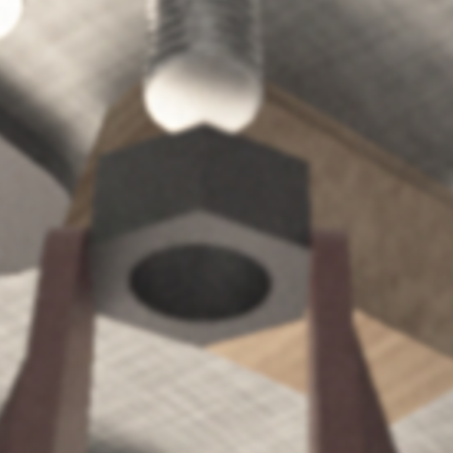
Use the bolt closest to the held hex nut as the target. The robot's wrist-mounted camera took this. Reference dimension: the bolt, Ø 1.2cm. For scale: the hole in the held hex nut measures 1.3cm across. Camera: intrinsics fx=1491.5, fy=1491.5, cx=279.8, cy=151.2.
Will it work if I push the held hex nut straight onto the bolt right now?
Not yet. Swing the held hex nut's tail end 3.6° closer to the camera, pivoting on its leading end. Then slide it straight on.

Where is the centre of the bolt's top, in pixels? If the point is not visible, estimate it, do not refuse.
(203,98)

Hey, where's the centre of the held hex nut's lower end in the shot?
(204,193)

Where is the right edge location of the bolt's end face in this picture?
(261,99)

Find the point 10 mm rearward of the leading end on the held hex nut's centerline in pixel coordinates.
(200,282)

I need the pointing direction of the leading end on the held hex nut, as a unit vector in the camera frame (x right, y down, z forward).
[0.00, -0.78, 0.62]

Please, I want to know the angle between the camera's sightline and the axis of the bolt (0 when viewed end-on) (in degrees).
45.9

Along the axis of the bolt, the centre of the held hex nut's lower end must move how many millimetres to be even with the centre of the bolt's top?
12.2 mm

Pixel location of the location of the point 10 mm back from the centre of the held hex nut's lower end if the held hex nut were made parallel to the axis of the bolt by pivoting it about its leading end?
(203,278)

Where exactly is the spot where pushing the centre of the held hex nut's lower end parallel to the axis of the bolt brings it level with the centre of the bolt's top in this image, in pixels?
(205,98)
